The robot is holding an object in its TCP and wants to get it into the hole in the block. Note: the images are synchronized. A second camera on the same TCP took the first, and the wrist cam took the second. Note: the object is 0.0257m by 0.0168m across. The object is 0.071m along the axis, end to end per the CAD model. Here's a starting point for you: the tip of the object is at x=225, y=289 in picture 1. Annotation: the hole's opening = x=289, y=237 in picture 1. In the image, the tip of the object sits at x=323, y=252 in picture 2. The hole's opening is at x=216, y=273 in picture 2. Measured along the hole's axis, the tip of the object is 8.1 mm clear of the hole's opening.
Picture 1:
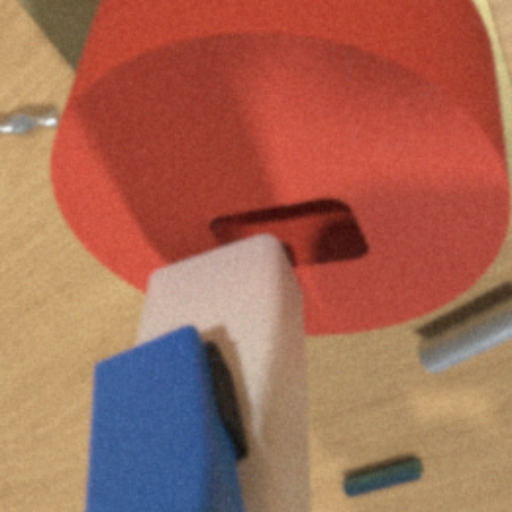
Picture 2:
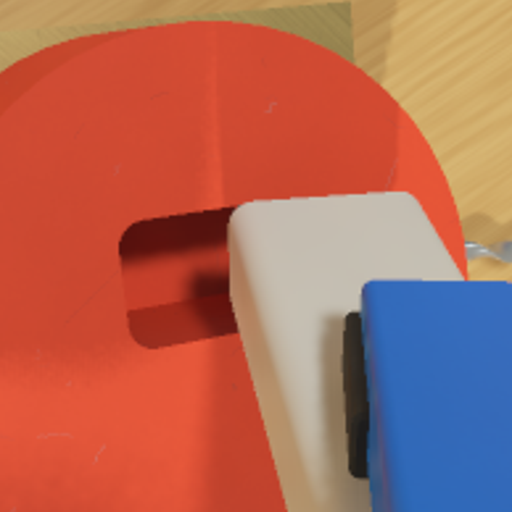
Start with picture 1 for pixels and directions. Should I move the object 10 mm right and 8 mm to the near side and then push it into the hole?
No. Tilt the object's rear end 4° left and 24° to the far side, pivoting on its tip. Then make that move, and slide it straight in.
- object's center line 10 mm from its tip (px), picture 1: x=223, y=321
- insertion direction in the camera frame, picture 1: [0.22, -0.88, 0.42]
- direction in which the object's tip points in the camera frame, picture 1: [0.18, -0.63, 0.76]
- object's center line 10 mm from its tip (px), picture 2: x=339, y=290
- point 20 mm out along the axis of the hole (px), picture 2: x=275, y=298
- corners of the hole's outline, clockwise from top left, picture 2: x=115, y=223, x=299, y=196, x=309, y=319, x=131, y=353
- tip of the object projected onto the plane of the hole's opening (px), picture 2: x=298, y=244
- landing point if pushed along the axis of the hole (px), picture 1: x=231, y=254
